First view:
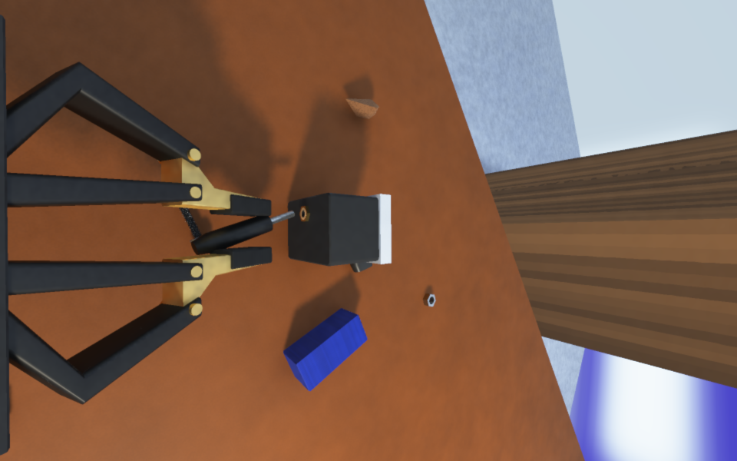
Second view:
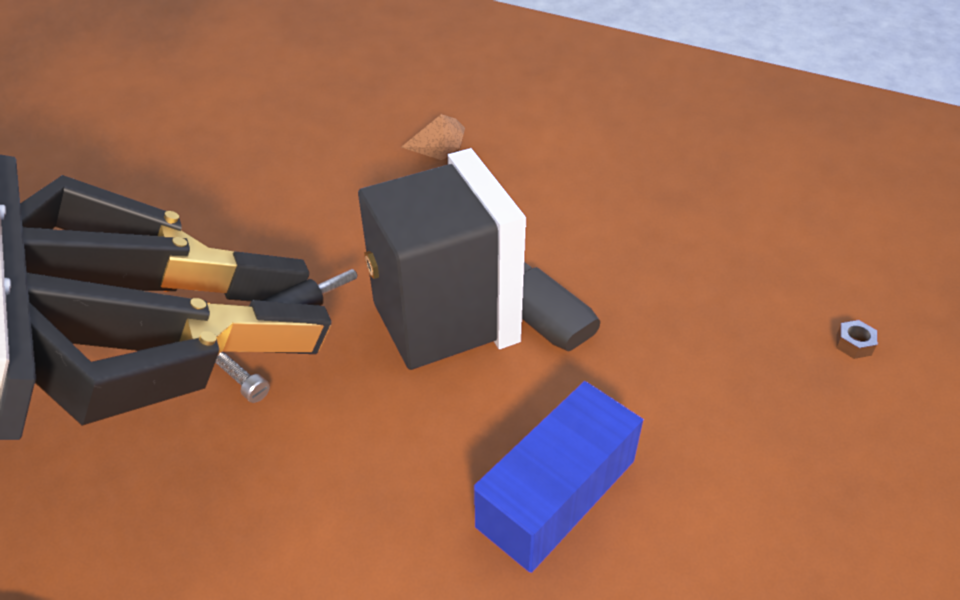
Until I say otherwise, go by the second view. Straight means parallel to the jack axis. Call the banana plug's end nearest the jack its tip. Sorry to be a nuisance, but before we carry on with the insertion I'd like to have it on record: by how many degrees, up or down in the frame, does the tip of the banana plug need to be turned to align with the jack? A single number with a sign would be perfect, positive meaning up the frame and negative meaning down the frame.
-7.0°

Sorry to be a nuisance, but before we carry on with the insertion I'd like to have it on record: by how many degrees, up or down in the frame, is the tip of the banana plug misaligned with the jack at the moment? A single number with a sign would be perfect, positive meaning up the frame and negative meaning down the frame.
+7.0°

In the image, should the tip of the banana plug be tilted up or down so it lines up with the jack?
down

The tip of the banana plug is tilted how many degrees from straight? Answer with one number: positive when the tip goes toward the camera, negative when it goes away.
-20.2°

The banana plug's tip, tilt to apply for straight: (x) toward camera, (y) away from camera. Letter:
x

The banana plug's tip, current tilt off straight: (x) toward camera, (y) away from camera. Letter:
y

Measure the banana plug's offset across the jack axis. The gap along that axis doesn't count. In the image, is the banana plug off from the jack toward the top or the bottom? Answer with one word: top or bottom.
bottom

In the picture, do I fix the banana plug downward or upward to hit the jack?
Fix it upward in the picture.

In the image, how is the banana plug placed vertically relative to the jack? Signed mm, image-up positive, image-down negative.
-1 mm

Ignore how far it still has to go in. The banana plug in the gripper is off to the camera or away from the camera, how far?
Away from the camera, 2 mm.

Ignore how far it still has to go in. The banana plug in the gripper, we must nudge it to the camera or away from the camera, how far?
To the camera, 2 mm.

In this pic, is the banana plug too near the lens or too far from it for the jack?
Too far
